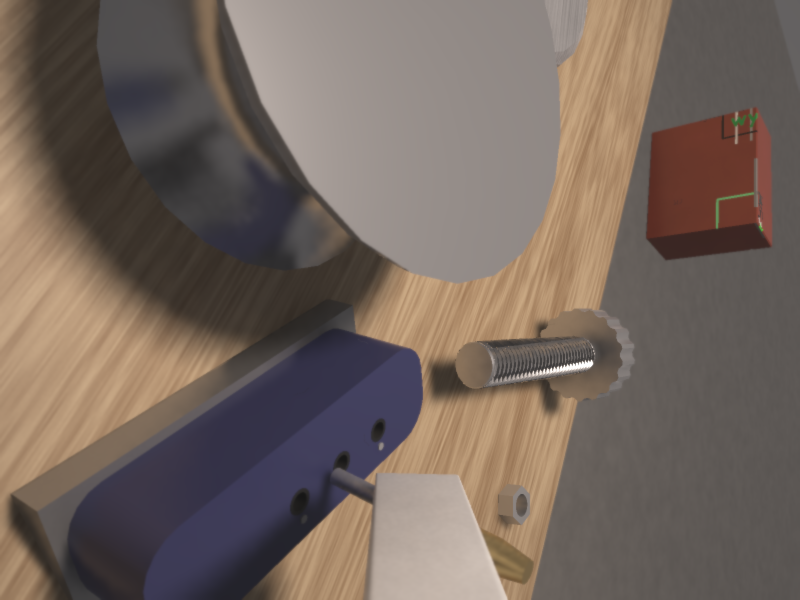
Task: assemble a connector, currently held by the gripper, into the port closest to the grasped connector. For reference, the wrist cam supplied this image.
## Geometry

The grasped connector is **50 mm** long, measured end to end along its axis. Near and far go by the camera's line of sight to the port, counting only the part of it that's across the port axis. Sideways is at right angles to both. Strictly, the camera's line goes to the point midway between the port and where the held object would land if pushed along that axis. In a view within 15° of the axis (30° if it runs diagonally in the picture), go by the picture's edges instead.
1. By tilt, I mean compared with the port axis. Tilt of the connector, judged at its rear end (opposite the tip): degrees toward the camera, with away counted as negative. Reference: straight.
2°
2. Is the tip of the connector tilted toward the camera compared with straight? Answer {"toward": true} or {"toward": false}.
{"toward": false}
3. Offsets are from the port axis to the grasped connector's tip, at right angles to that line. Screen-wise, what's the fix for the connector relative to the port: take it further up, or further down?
Take it further up on the screen.
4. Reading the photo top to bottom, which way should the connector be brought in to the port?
Toward the top
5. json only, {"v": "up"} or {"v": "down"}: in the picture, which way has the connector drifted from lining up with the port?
{"v": "down"}
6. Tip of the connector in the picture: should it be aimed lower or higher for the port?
lower
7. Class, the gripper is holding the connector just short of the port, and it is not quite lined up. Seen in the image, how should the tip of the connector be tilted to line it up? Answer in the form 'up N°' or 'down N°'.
down 3°
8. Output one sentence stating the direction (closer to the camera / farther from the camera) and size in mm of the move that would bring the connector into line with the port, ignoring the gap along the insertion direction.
Move it 3 mm farther from the camera.
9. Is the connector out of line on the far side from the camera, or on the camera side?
On the camera side, 3 mm.
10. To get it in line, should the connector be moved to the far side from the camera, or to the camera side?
To the far side from the camera, 3 mm.
